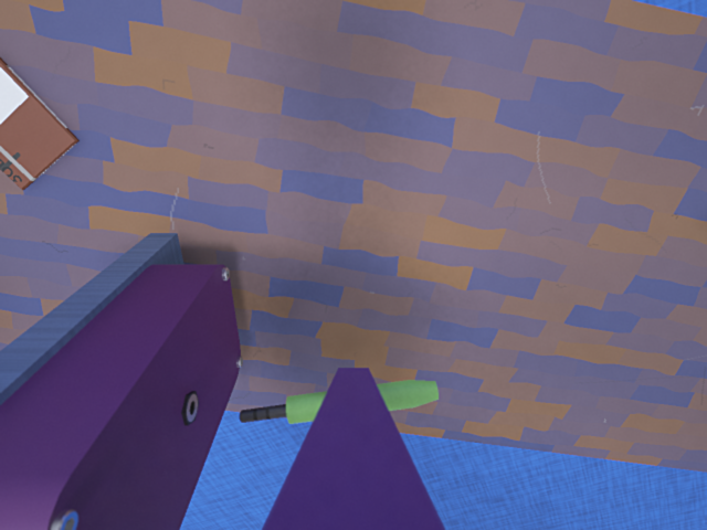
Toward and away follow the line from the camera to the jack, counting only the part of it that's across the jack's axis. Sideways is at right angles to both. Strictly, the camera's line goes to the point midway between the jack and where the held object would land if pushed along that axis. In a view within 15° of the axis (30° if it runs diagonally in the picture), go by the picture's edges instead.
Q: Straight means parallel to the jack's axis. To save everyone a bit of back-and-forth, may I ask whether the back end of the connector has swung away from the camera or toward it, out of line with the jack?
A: Toward

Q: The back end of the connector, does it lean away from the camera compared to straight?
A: No

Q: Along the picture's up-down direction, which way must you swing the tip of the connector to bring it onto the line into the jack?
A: Upward

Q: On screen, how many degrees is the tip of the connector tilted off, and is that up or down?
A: 7.2°, down

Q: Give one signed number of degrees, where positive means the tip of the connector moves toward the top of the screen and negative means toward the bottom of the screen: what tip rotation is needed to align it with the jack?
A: 7.2

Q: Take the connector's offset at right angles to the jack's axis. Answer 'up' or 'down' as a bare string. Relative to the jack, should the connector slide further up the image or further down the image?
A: up

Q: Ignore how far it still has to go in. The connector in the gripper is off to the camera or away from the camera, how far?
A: To the camera, 3.2 mm.
